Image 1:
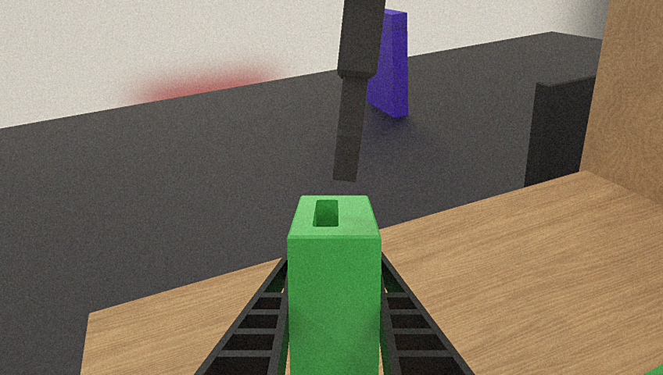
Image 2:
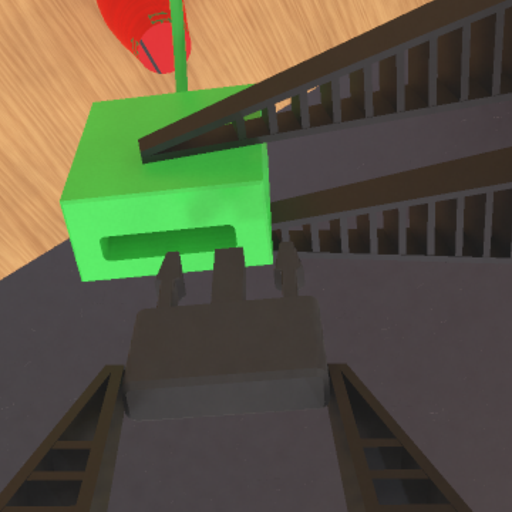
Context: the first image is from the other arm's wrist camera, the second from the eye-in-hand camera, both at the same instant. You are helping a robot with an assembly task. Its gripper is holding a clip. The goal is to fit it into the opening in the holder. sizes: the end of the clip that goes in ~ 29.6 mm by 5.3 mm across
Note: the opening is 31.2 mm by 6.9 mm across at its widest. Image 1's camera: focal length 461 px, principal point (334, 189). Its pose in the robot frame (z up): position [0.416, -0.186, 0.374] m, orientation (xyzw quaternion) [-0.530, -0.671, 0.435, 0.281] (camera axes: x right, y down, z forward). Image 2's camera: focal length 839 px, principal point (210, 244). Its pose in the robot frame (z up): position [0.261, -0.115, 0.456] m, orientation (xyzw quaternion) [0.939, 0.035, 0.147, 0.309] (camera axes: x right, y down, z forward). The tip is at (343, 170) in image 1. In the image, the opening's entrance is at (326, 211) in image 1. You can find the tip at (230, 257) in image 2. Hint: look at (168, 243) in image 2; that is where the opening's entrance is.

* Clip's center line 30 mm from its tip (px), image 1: (357, 46)
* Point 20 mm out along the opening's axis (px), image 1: (326, 142)
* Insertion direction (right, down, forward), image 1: [0.00, 0.98, 0.20]
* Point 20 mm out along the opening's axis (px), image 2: (161, 298)
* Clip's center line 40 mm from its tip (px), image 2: (225, 376)
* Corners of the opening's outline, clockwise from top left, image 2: (98, 237), (234, 224), (238, 249), (104, 261)
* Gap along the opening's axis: 1.44 cm
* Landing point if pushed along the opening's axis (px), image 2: (231, 220)
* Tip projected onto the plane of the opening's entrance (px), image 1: (343, 226)
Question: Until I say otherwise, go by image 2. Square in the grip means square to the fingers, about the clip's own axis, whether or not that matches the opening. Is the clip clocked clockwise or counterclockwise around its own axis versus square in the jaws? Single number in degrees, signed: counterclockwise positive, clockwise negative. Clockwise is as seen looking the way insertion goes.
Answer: 6
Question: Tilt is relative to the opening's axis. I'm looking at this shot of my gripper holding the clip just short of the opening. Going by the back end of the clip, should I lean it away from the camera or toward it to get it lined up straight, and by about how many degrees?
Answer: Away from the camera, 6°
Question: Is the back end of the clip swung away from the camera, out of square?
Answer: No
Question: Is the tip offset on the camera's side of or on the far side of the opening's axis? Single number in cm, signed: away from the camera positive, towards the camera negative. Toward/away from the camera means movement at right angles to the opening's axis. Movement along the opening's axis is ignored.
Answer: -0.76
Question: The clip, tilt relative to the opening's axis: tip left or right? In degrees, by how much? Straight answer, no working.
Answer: Right, 1 degree
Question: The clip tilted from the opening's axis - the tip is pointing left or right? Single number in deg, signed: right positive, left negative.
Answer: 1
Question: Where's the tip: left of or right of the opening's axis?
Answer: Right
